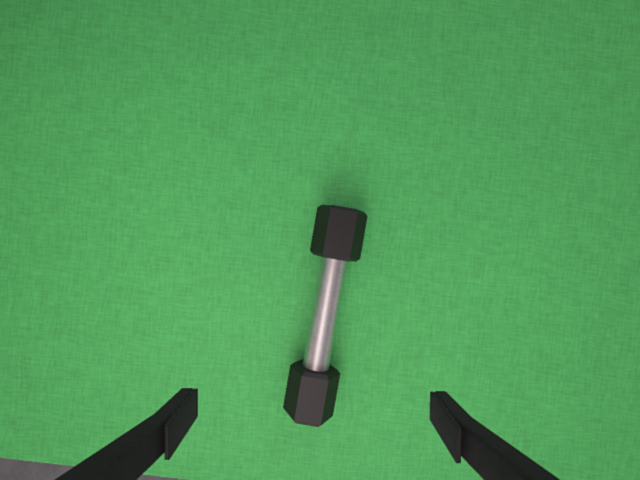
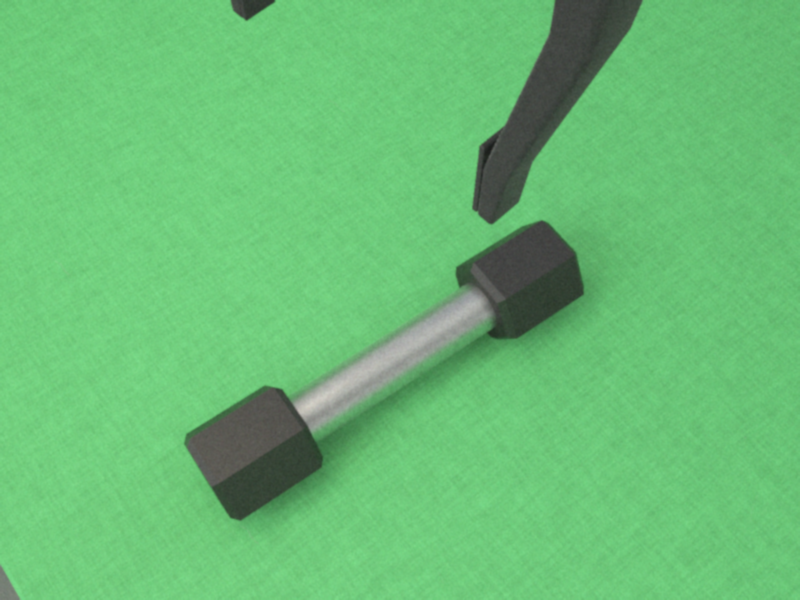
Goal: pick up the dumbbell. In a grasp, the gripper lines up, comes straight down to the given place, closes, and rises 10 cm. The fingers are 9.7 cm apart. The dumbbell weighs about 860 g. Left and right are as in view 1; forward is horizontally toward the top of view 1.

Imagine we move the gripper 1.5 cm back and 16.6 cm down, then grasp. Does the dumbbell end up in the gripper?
No.
